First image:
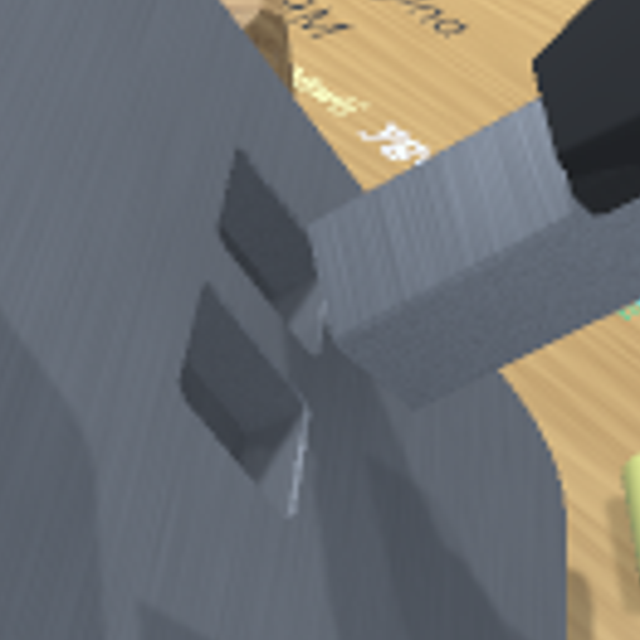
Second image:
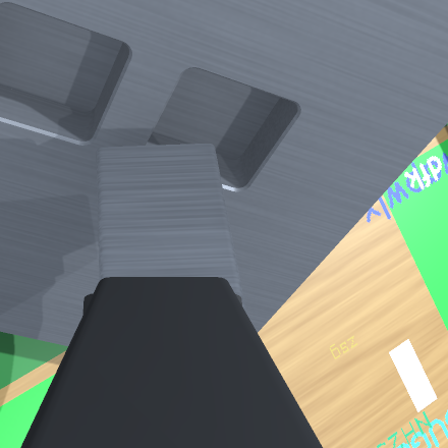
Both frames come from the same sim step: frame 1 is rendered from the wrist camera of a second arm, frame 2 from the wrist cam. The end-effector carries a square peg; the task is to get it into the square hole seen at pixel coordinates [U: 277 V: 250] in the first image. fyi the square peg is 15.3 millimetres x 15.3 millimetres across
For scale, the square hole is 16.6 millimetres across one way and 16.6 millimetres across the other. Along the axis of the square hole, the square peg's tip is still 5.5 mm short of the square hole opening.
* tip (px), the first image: [361, 317]
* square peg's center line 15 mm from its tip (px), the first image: [497, 246]
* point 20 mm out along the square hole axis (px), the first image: [452, 161]
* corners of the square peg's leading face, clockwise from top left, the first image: [306, 220], [387, 293], [417, 414], [333, 344]
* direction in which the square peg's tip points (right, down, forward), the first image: [-0.80, 0.45, 0.40]
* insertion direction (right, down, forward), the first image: [-0.79, 0.41, 0.45]
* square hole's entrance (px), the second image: [217, 134]
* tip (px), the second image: [154, 188]
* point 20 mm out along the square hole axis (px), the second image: [230, 243]
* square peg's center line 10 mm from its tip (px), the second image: [160, 243]
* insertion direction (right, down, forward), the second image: [0.00, -0.74, 0.67]
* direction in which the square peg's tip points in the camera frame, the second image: [-0.05, -0.75, 0.66]
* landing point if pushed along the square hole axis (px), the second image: [154, 161]
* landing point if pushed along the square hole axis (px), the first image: [314, 340]
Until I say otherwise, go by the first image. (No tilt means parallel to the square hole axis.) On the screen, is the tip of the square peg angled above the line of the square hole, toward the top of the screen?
No
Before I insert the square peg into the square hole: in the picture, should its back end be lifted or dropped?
Dropped
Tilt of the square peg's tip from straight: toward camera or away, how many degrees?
Toward, 3°
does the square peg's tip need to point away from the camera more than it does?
yes
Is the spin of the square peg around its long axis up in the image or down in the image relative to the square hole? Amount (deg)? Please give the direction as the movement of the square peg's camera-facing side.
21 deg down
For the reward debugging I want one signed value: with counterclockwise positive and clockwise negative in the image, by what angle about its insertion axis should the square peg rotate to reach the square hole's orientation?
-21°
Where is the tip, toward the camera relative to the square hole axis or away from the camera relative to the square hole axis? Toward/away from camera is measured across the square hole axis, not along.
toward
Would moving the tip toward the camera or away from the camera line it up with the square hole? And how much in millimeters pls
2 mm away
